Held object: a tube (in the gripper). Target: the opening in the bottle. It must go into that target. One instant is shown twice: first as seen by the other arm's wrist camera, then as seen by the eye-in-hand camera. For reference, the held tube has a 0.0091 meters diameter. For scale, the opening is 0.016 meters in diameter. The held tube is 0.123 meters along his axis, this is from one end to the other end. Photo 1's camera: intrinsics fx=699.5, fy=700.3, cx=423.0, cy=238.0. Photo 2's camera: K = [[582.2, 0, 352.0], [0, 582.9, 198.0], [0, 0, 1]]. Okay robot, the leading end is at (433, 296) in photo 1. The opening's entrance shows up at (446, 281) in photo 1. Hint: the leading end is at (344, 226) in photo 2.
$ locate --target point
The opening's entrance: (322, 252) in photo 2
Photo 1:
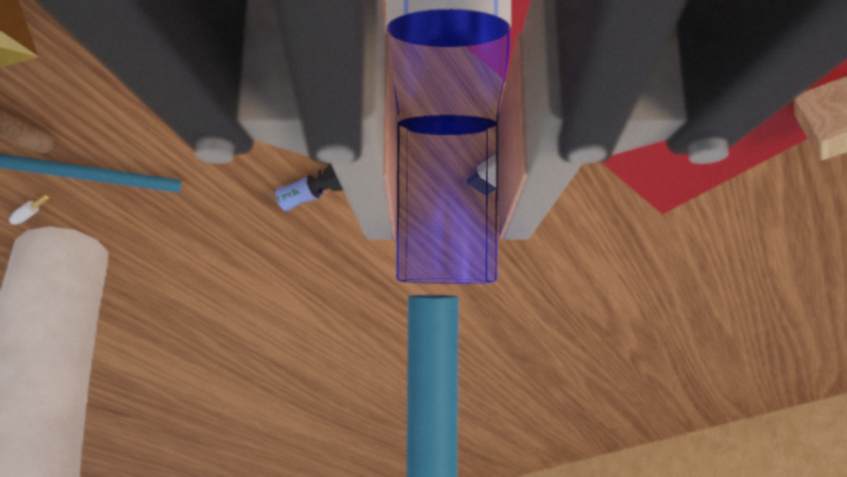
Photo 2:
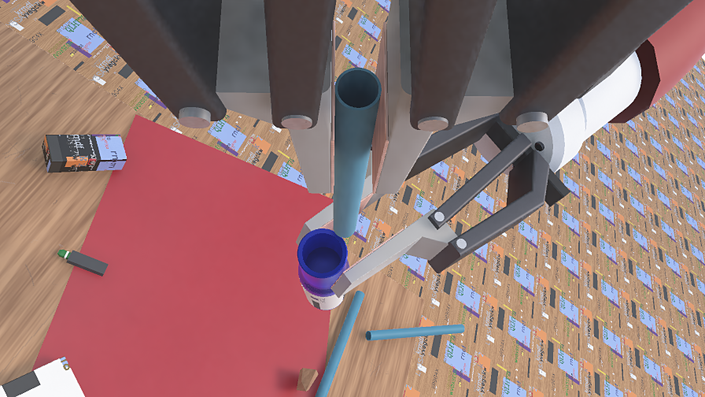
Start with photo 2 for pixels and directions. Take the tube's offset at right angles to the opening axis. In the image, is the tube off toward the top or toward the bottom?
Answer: Top
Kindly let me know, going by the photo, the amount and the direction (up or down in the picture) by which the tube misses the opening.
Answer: Up, 10 mm
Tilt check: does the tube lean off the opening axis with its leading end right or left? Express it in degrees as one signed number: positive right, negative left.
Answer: 0
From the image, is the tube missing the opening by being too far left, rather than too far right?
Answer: No
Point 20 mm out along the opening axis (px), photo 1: (445, 382)
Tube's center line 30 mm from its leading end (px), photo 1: (431, 465)
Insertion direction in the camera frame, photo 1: [0.01, -1.00, 0.01]
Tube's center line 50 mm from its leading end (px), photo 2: (347, 191)
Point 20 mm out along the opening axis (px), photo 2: (321, 243)
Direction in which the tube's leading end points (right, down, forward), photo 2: [-0.03, 0.26, 0.96]
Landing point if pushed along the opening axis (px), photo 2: (344, 227)
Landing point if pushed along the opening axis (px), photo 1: (433, 284)
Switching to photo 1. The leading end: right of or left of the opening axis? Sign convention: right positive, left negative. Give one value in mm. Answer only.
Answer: -2
